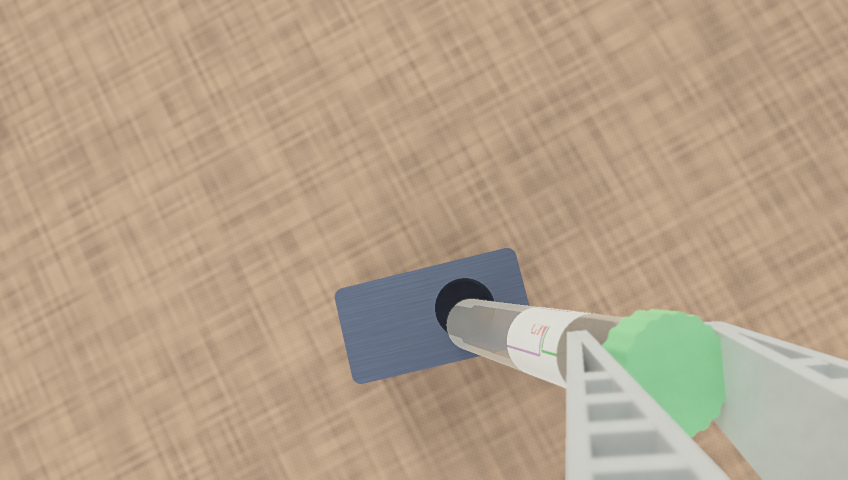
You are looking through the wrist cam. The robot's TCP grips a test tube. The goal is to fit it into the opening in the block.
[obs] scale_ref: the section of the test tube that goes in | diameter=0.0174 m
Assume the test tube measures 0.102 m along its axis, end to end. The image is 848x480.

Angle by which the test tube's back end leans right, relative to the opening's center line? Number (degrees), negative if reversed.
20
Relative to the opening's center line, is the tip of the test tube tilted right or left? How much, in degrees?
Left, 20°
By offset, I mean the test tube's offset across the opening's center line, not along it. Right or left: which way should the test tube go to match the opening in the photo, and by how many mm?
Left, 1.6 mm
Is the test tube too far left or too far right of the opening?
right
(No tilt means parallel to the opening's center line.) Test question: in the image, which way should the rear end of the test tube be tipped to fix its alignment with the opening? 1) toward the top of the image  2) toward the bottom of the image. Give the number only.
1
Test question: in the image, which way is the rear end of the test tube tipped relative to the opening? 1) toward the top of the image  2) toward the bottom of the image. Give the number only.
2
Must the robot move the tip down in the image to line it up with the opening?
No
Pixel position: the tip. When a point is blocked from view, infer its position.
[469, 324]
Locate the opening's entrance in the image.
[464, 308]
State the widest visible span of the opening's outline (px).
61 px
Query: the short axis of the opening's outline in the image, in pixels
60 px
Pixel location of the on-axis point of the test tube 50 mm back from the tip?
[536, 340]
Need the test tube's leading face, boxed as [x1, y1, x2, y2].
[448, 301, 490, 347]
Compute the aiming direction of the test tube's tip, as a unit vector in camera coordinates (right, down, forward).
[-0.27, 0.06, 0.96]
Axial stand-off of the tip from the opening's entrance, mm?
Can't tell exactly when looking along the axis: probably 0 to 12 mm. A side view would settle it.
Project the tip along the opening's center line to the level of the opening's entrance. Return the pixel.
[469, 323]
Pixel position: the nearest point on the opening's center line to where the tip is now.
[464, 308]
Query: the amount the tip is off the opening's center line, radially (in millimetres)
5.6 mm
